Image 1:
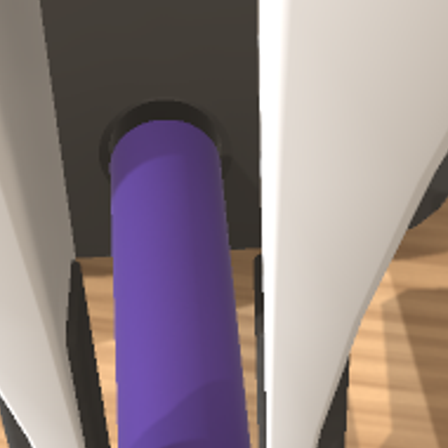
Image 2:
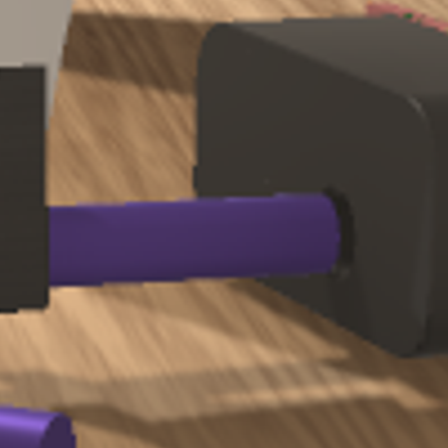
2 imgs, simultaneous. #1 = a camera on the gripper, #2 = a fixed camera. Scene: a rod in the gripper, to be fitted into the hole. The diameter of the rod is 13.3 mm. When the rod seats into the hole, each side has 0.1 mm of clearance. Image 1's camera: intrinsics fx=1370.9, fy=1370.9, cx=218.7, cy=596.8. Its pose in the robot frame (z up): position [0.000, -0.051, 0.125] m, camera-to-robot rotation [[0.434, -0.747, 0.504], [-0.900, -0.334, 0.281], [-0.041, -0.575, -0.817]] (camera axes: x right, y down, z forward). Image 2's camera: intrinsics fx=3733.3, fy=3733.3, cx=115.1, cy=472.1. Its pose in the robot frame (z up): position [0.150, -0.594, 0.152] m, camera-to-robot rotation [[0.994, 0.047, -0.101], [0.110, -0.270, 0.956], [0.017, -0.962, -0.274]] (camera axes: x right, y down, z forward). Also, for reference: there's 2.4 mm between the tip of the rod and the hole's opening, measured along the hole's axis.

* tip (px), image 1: (165,168)
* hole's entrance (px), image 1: (165,155)
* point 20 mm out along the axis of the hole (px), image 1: (167,266)
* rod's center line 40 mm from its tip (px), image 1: (181,406)
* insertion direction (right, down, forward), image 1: [-0.03, -0.82, 0.58]
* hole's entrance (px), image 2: (334,232)
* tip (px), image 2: (321,233)
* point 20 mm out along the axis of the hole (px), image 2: (224,240)
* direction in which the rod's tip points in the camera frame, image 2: [0.92, -0.07, 0.39]
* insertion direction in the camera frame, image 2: [0.93, -0.08, 0.35]
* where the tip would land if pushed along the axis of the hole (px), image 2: (334,233)
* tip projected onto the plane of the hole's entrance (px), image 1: (165,155)

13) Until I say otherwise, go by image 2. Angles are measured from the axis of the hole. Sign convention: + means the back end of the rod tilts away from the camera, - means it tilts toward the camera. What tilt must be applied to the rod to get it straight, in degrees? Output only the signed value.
+2
